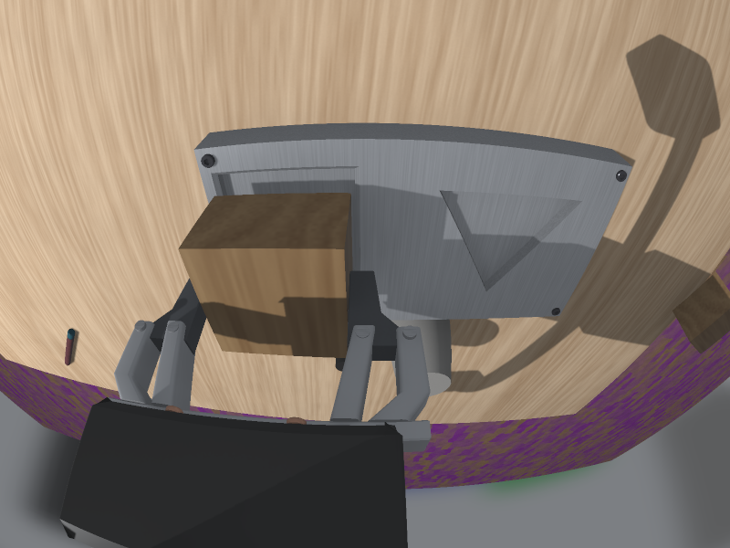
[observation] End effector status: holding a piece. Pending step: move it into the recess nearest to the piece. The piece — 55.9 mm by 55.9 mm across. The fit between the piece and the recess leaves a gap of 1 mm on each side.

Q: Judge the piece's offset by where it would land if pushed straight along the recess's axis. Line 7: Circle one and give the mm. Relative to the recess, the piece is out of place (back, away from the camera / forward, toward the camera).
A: Back, away from the camera, 4 mm

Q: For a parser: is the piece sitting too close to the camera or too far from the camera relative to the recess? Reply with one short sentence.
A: It is too far from the camera.

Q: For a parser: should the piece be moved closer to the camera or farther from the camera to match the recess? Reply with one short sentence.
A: It should be moved closer to the camera.

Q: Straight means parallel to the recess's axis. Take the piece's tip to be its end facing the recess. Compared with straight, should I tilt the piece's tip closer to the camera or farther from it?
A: Closer to the camera.

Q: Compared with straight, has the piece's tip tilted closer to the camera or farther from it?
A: Farther from the camera.

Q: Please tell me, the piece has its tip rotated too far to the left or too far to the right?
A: Too far to the right.

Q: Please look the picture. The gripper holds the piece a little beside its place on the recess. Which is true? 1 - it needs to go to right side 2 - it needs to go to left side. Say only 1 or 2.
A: 2

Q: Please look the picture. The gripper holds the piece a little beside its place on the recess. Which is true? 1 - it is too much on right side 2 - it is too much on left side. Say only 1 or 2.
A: 1

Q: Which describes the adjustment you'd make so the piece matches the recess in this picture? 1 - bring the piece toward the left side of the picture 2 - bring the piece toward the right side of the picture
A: 1
